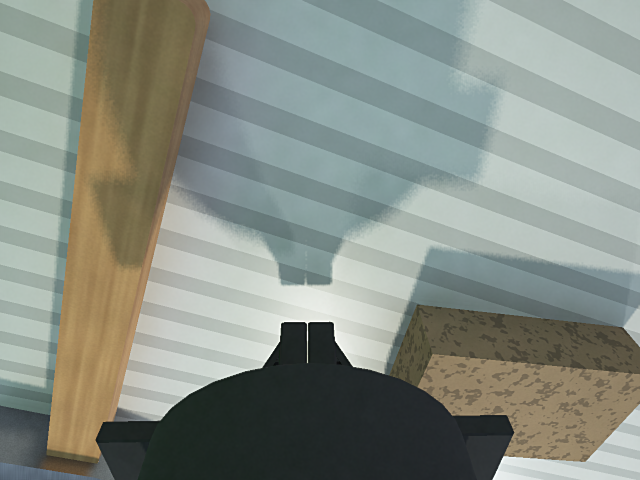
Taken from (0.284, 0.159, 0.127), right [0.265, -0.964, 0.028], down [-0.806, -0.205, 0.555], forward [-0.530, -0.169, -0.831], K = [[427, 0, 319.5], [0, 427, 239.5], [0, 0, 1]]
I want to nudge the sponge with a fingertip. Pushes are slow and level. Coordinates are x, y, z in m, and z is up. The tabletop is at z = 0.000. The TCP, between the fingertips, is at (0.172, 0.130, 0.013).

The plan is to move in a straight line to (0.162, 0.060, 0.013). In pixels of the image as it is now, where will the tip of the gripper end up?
(466, 376)

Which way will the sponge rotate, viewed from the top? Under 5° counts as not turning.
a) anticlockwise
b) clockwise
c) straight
c
